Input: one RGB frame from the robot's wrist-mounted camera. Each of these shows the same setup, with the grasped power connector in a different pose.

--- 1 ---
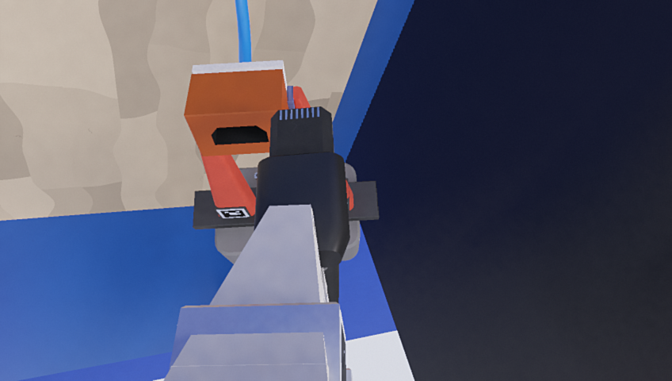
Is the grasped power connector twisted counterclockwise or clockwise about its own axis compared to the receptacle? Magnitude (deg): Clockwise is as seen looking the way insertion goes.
counterclockwise, 2°
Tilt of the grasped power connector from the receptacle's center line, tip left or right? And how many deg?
0°
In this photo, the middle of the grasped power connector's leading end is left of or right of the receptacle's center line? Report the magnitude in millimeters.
right, 18.1 mm

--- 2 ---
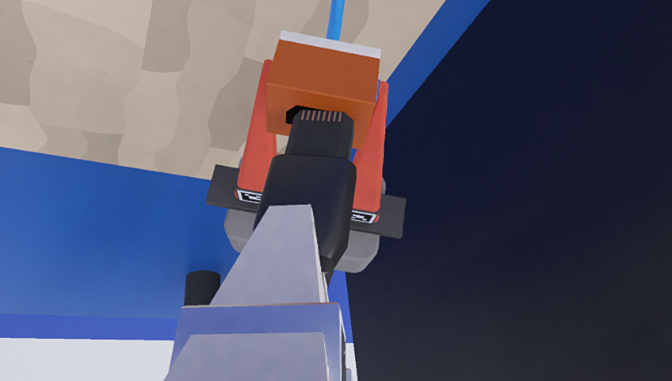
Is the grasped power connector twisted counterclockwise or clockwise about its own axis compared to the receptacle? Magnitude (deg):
counterclockwise, 12°
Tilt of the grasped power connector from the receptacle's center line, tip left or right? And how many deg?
right, 1°
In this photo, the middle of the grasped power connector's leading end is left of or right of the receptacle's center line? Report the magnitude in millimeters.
right, 1.9 mm

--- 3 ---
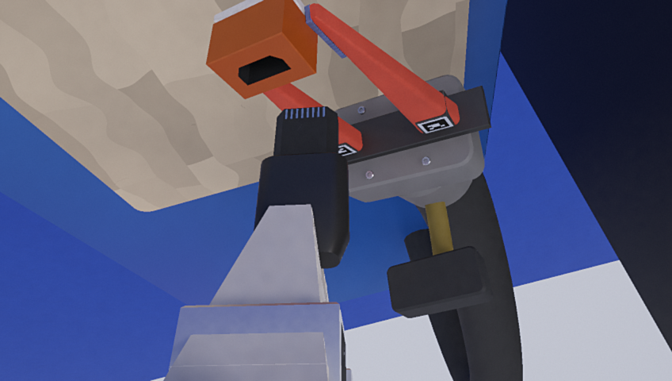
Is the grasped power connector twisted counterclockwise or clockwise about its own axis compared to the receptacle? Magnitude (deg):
clockwise, 23°
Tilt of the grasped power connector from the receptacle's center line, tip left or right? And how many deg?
0°
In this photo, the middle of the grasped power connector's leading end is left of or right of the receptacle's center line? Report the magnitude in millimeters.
right, 14.9 mm

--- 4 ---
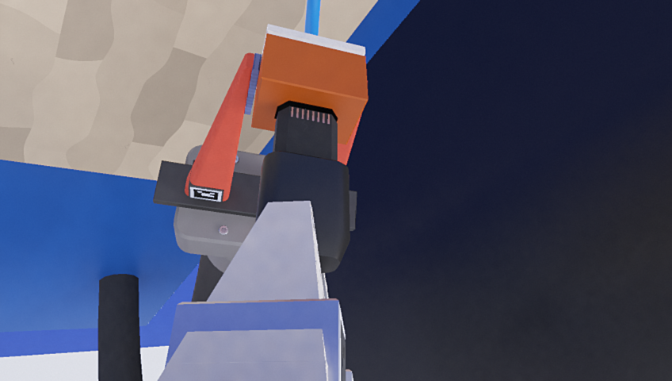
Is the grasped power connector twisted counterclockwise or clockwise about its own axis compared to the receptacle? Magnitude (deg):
0°
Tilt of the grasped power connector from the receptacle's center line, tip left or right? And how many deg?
0°
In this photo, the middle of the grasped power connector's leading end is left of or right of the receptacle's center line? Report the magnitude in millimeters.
right, 0.1 mm

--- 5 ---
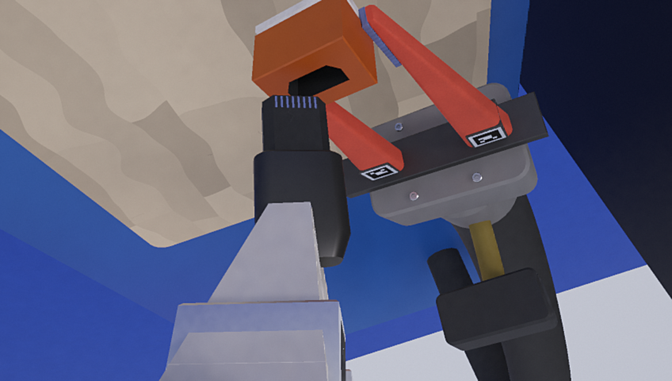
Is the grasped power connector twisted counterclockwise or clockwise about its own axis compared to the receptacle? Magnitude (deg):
clockwise, 41°
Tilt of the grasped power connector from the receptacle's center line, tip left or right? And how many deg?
left, 4°
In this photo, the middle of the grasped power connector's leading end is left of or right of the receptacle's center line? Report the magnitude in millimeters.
left, 5.9 mm

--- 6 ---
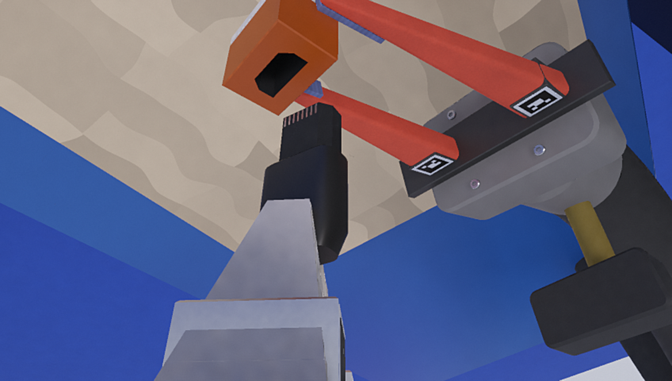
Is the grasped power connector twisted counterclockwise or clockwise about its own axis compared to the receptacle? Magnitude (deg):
clockwise, 18°
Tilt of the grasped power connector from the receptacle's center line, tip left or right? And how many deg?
0°
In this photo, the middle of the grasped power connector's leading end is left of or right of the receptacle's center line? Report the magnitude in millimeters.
right, 9.7 mm

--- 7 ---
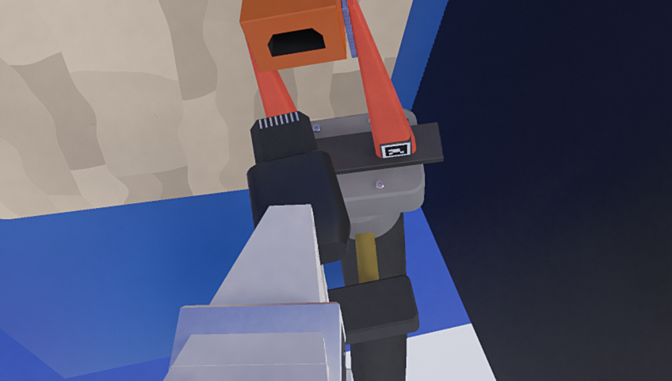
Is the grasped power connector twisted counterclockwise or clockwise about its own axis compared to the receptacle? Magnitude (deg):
clockwise, 6°
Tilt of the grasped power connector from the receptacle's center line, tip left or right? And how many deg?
left, 11°
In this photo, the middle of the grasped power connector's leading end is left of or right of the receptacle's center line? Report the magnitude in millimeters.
left, 3.6 mm

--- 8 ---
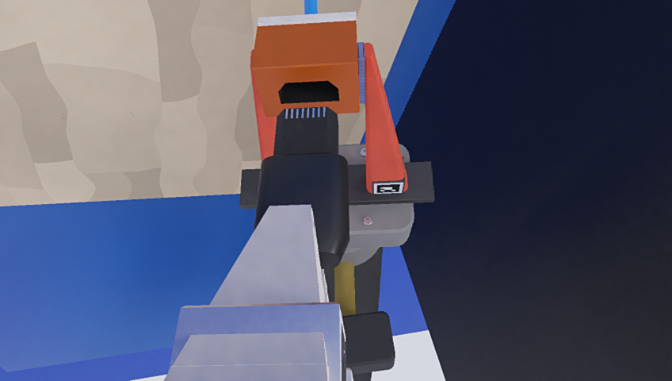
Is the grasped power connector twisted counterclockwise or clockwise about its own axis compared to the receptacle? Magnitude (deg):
0°
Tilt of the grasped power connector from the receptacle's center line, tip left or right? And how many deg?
0°
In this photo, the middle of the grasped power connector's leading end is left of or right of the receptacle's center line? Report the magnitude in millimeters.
0.0 mm
